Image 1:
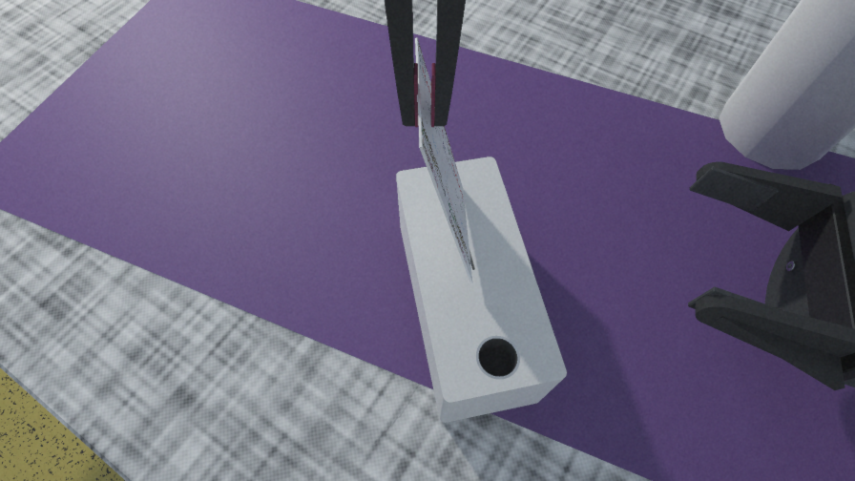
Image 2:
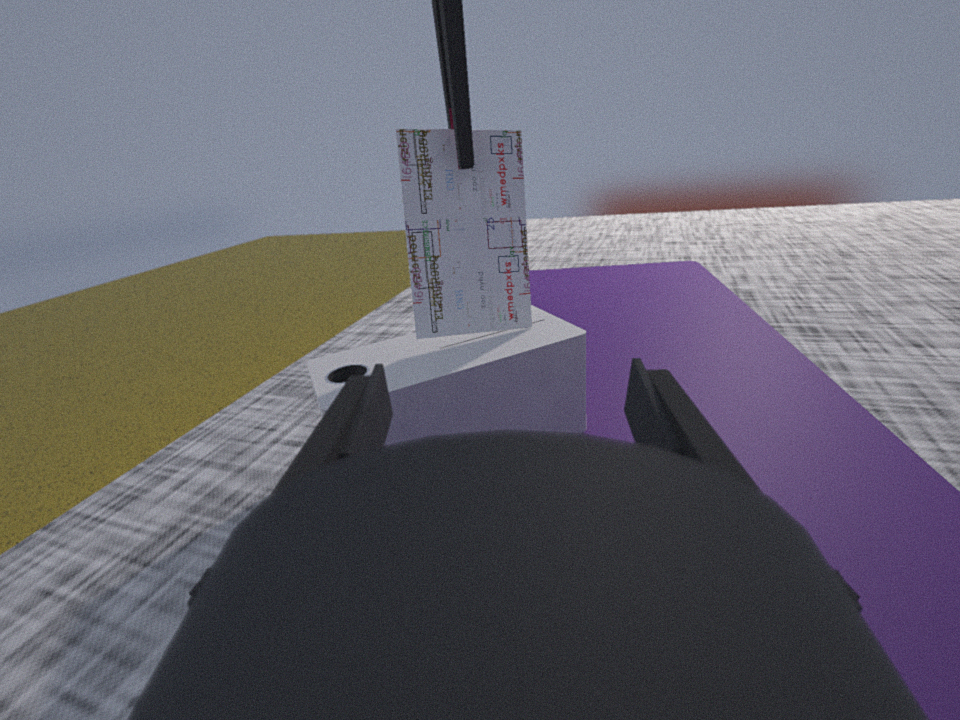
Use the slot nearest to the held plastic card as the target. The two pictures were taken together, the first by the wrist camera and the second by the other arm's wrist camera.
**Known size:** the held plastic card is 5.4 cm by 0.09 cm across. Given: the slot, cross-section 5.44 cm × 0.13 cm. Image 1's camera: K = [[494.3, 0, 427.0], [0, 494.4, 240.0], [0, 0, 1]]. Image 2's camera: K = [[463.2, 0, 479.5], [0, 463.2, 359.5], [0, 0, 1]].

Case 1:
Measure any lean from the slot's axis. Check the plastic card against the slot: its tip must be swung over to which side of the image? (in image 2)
Right
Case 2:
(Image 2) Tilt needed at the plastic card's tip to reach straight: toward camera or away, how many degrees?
Away, 15°
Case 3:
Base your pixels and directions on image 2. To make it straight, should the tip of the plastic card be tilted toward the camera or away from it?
The tip should be tilted 15° away from the camera.
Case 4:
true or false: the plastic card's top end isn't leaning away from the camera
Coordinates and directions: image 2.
false
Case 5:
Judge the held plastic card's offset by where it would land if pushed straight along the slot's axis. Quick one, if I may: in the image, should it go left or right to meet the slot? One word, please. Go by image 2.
right
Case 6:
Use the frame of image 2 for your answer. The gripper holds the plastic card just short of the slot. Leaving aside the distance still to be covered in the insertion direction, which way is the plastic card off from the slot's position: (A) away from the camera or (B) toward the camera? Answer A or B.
B
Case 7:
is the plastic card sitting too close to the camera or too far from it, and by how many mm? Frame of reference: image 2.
too close to the camera, 4.4 mm
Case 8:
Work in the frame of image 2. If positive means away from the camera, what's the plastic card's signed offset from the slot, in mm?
-4.4 mm
